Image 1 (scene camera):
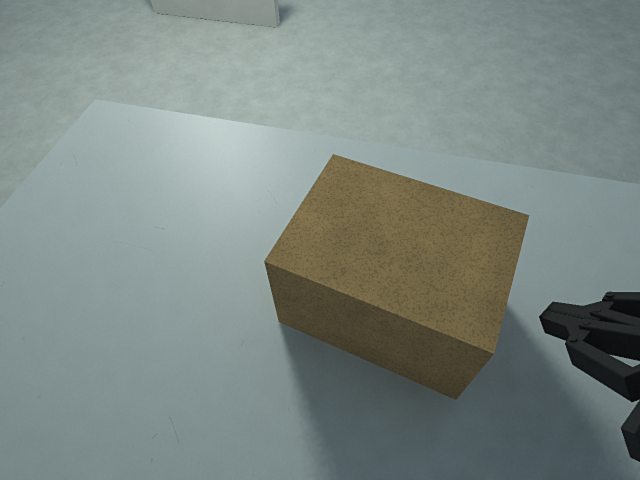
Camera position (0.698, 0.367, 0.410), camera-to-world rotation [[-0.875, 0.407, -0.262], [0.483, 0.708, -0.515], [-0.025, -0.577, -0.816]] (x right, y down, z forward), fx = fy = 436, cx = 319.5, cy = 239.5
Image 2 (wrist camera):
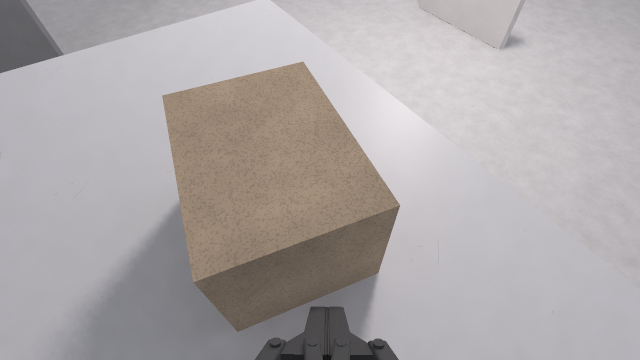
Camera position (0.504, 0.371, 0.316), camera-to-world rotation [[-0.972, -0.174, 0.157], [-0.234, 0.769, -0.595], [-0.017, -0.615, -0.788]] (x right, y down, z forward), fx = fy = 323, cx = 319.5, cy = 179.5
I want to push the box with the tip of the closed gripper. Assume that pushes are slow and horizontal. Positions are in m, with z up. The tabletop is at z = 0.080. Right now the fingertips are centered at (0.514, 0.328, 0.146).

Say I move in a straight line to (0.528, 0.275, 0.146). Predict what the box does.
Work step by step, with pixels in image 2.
The push goes from (327, 319) to (322, 223).
In image 2, it goes mostly up.
The center of mass is at (272, 186). Projected to the push's height, it's at (269, 169).
The push's line passes right of the center of mass.
Pushing up, right of the center of mass, turns it counterclockwise.
Answer: It slides, and turns counterclockwise by about 5° (seen from above).
